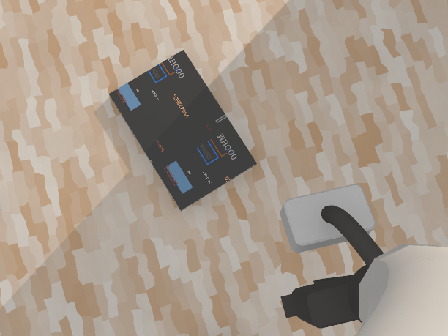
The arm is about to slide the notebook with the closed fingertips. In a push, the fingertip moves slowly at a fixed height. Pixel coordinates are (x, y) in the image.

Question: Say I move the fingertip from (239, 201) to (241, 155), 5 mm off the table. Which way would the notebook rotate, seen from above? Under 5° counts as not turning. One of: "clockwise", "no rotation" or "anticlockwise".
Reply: anticlockwise
